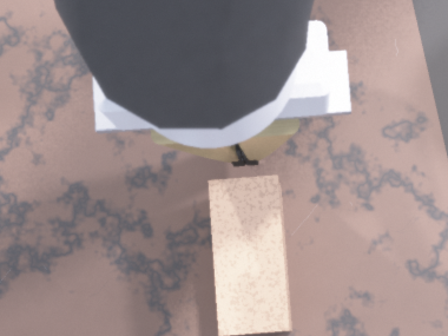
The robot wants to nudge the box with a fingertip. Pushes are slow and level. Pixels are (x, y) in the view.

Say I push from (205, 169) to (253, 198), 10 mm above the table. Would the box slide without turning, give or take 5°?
No.
